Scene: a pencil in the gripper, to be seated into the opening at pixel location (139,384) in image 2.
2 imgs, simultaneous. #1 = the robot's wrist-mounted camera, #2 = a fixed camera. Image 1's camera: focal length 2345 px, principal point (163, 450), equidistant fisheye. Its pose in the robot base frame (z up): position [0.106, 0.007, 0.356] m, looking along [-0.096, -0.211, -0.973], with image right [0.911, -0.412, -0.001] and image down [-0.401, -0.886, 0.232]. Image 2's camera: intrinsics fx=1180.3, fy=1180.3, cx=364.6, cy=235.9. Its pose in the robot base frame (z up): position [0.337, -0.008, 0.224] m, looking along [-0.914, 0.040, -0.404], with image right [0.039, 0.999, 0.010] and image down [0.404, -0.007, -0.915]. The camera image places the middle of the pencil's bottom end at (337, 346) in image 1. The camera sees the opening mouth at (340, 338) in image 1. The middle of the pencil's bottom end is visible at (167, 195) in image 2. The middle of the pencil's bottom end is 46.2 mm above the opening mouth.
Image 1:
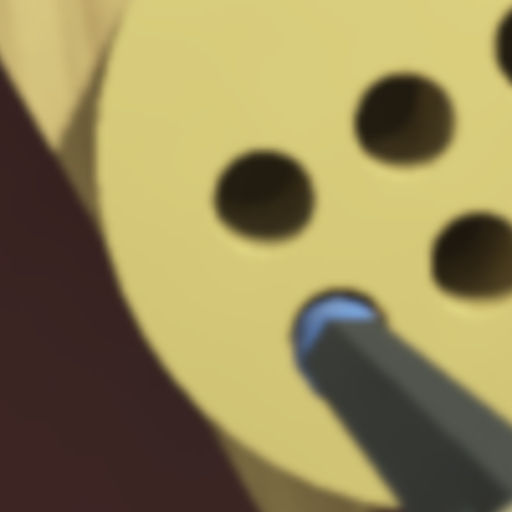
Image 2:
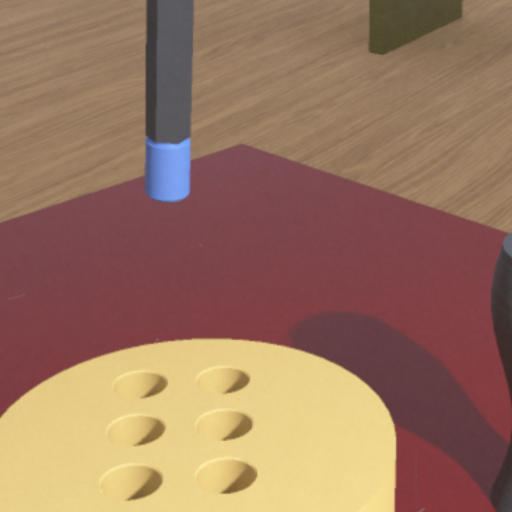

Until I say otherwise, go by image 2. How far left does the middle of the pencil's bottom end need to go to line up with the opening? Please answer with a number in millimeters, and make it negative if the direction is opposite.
8.7
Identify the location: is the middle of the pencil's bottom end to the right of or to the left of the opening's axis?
Right
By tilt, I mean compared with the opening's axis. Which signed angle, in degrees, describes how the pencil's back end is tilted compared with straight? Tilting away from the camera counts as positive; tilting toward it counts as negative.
-4°
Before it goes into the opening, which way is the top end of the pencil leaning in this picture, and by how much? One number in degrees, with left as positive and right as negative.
-4°
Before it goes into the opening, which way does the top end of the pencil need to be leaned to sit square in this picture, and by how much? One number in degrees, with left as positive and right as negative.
4°
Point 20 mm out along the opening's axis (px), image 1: (353, 372)
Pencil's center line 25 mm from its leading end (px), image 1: (363, 373)
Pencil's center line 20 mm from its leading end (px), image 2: (168, 107)
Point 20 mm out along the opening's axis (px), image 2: (133, 305)
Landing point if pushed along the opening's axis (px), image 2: (178, 383)
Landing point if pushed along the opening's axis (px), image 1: (309, 272)
